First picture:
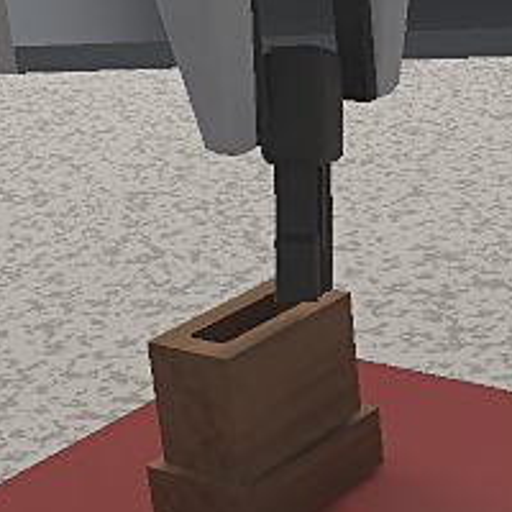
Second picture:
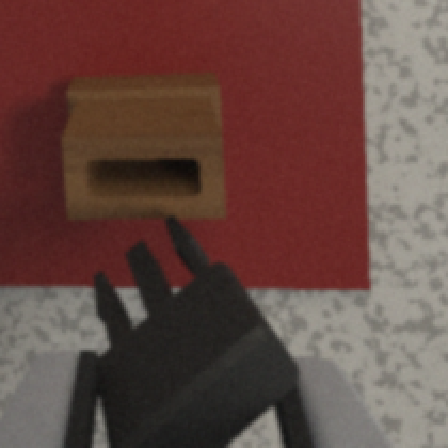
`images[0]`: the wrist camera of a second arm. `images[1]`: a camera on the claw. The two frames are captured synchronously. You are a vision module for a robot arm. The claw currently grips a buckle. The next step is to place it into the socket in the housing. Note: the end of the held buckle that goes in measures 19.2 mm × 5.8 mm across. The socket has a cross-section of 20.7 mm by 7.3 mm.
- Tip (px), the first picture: (305, 295)
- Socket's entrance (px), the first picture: (251, 316)
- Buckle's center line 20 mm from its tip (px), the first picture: (304, 154)
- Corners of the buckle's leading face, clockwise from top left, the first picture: (275, 302), (294, 289), (333, 289), (317, 302)
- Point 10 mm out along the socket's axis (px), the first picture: (243, 252)
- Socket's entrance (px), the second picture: (143, 178)
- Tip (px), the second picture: (142, 257)
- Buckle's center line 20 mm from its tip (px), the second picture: (174, 334)
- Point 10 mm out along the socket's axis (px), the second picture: (141, 208)
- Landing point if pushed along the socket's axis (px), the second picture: (142, 239)
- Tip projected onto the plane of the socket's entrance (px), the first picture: (308, 330)
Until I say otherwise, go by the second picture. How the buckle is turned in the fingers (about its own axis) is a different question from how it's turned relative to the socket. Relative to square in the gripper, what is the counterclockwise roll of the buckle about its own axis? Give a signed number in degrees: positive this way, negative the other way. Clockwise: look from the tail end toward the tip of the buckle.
32
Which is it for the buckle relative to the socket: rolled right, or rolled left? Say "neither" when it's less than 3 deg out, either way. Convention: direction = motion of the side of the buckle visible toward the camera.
Left
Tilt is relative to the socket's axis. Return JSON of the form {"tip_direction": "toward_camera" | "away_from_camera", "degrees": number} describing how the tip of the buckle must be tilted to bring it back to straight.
{"tip_direction": "toward_camera", "degrees": 7}
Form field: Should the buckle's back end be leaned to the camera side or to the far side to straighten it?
The back end should be leaned 7° to the far side.
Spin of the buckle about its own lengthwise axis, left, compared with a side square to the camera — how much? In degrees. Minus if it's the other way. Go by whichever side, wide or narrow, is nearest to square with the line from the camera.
12
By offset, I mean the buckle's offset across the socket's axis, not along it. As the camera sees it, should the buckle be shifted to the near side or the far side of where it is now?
the near side
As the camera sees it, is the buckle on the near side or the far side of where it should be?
the far side
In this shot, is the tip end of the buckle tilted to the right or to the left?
It's tilted to the left.
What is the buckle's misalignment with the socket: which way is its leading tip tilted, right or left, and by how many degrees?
Left, 14 degrees
